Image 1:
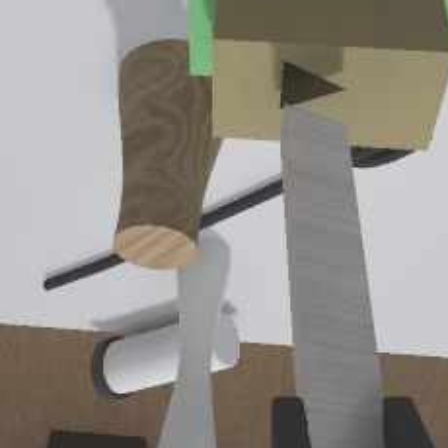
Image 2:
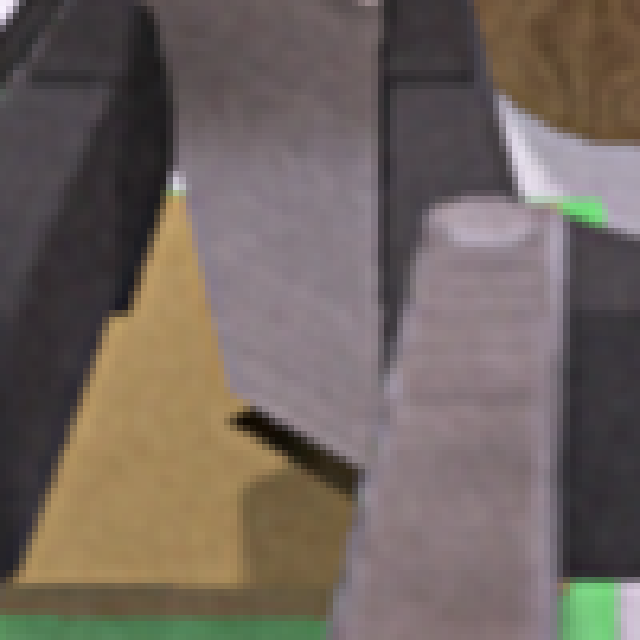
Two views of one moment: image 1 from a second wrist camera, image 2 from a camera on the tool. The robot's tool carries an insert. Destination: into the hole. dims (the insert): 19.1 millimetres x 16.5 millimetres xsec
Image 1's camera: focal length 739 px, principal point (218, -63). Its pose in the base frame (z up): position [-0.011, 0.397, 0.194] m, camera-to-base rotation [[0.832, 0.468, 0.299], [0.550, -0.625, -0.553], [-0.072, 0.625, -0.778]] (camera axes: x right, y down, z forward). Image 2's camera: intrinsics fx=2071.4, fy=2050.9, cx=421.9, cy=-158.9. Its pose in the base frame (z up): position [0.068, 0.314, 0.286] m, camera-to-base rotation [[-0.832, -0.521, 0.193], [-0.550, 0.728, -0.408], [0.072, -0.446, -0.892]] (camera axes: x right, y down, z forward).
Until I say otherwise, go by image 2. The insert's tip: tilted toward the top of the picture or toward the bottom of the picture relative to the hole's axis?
Down
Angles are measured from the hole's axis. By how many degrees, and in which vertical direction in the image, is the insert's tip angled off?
7° down
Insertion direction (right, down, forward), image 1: [0.07, -0.62, 0.78]
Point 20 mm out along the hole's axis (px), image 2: (342, 383)
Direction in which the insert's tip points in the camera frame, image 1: [0.00, -0.72, 0.70]
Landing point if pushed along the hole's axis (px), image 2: (335, 413)
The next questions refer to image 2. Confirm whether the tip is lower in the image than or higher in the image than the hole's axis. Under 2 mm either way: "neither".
neither
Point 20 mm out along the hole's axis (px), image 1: (304, 150)
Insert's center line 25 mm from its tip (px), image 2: (330, 300)
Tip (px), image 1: (303, 123)
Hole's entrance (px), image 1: (303, 86)
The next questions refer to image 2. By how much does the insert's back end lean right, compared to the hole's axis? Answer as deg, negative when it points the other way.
-4
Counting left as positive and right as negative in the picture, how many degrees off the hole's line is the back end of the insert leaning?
4°
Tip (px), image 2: (339, 391)
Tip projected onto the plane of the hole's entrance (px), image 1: (302, 89)
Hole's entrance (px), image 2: (335, 423)
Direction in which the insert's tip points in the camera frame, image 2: [0.00, 0.55, 0.83]
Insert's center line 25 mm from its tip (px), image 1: (312, 219)
